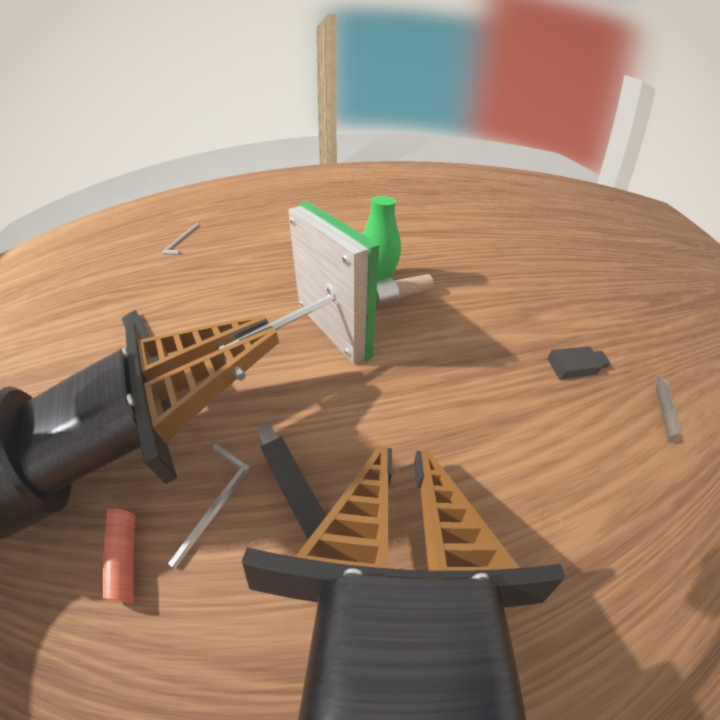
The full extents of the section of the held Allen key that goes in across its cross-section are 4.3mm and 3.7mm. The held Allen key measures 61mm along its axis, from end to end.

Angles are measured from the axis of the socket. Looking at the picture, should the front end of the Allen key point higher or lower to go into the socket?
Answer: lower
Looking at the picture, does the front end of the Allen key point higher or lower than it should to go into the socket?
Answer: higher
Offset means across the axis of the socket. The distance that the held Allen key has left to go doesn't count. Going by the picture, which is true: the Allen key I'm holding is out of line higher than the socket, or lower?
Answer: lower
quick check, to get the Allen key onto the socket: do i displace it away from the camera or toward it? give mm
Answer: away from the camera, 3.2 mm
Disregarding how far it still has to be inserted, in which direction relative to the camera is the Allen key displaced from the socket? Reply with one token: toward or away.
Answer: toward
